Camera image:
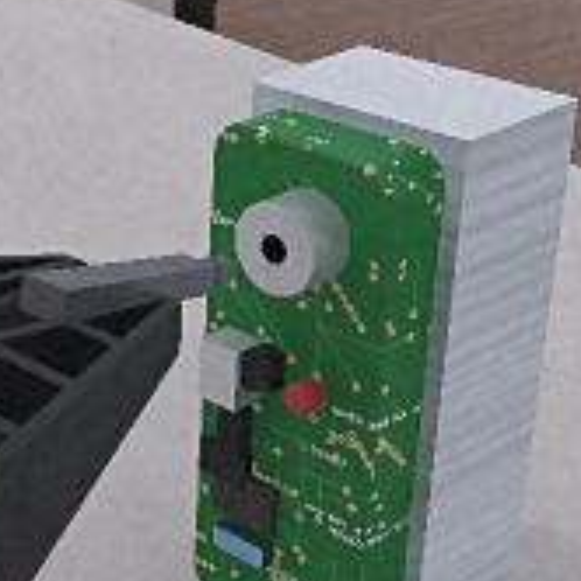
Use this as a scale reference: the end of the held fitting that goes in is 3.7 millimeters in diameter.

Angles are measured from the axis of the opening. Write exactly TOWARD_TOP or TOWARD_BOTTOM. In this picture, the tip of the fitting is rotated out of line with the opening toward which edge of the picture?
TOWARD_BOTTOM
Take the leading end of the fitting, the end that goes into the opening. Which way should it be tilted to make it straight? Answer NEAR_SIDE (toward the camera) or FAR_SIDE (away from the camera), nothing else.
NEAR_SIDE
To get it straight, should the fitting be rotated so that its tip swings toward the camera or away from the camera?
Toward the camera
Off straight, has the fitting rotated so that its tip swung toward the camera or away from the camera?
Away from the camera
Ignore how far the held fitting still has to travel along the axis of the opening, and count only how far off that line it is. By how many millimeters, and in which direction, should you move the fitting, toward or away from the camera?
1.0 mm away from the camera
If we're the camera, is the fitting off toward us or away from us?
toward us
